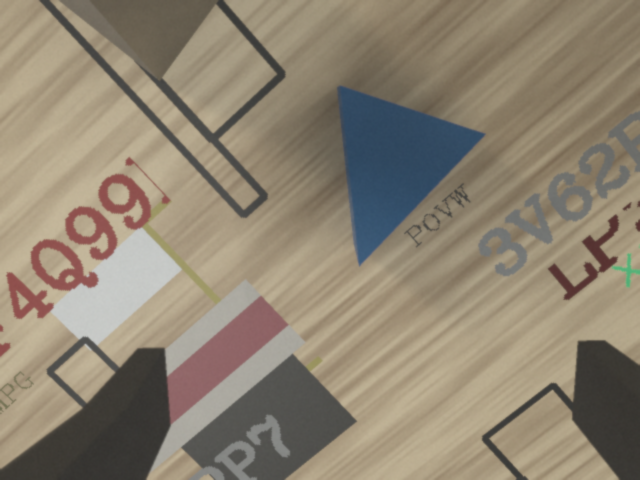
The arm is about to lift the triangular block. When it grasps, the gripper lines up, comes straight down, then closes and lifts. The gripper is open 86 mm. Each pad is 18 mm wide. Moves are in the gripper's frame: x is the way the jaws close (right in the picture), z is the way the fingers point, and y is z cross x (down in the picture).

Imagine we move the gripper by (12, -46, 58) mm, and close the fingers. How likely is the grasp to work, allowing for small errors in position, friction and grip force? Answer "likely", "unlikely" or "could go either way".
likely
